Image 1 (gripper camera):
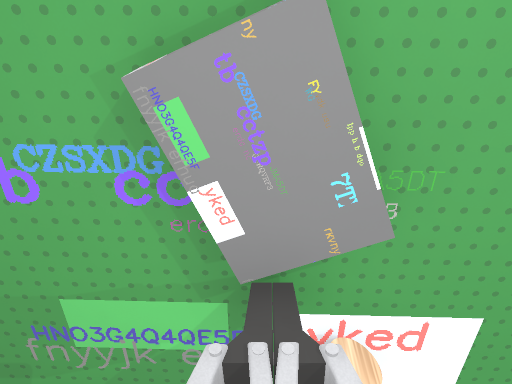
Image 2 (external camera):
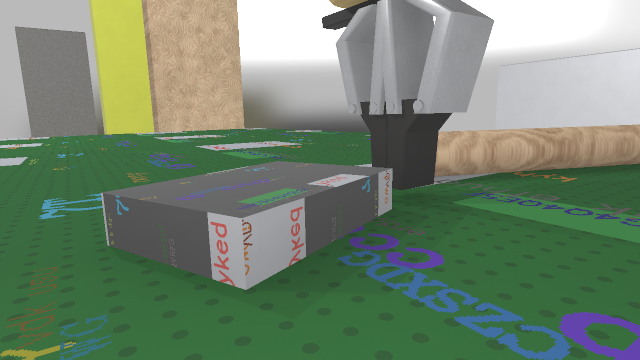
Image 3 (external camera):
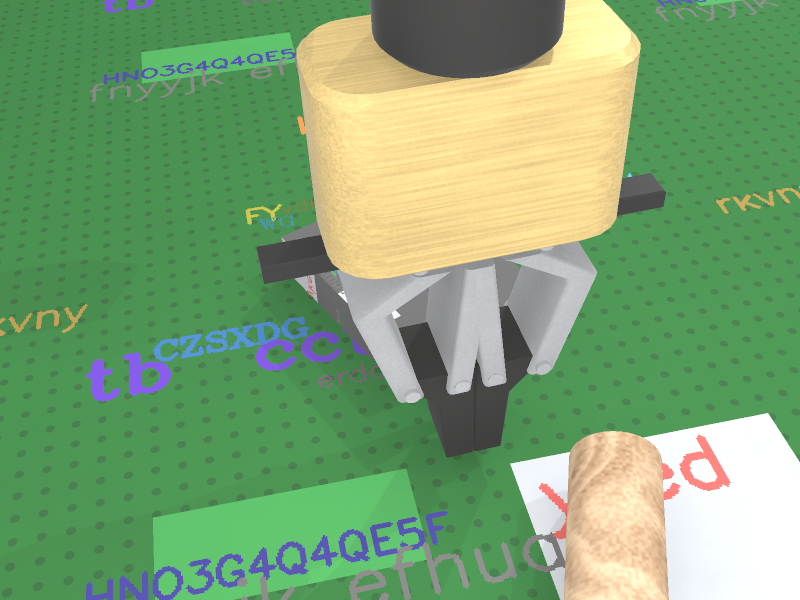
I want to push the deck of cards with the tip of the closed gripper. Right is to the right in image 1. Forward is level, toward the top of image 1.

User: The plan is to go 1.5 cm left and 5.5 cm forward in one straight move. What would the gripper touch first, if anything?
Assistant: The deck of cards
